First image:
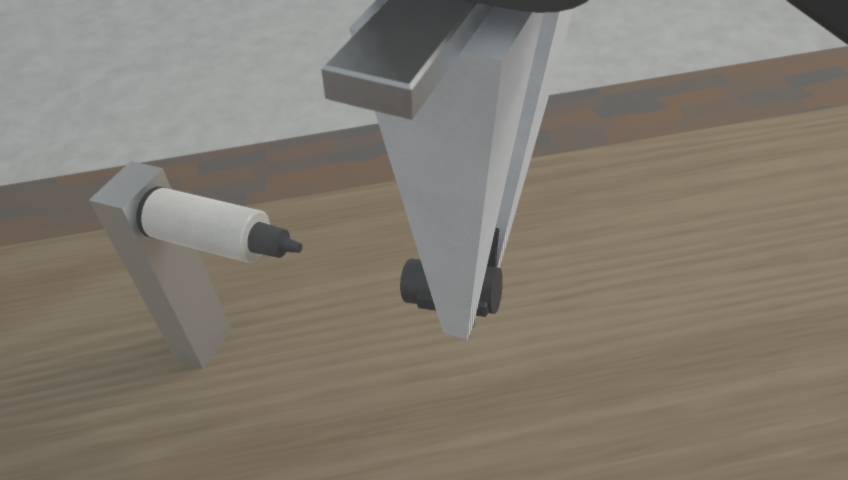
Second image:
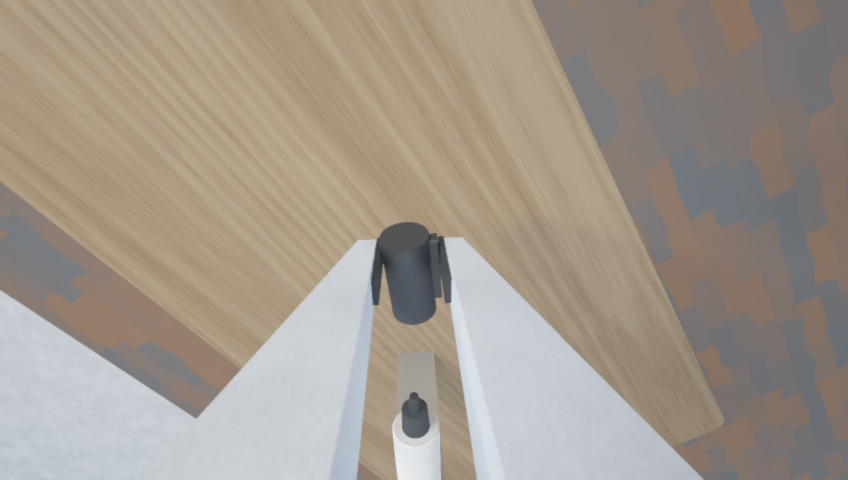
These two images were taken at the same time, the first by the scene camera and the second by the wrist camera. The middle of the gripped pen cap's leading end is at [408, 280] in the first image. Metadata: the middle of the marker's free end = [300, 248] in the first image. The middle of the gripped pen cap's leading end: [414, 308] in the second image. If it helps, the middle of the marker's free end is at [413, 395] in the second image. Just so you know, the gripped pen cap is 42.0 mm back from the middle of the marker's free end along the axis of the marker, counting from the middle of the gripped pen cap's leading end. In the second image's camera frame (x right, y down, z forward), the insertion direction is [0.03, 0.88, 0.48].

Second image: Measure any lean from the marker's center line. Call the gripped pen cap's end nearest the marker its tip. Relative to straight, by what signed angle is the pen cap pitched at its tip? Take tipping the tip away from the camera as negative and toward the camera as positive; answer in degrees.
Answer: -7°
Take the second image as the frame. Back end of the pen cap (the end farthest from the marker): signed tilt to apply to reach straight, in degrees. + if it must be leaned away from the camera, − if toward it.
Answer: 7°
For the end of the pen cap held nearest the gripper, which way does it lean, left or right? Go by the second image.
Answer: left
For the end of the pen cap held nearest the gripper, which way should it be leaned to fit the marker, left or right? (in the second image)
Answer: right
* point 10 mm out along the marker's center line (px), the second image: [412, 377]
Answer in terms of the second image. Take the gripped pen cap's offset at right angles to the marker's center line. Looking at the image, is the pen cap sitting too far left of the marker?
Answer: No
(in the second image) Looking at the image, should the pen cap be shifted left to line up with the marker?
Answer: Yes
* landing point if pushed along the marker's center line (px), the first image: [297, 252]
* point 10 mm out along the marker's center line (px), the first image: [325, 254]
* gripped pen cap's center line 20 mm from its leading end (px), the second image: [407, 262]
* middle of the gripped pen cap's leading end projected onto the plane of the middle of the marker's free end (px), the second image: [419, 395]
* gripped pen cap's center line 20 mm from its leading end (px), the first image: [466, 287]
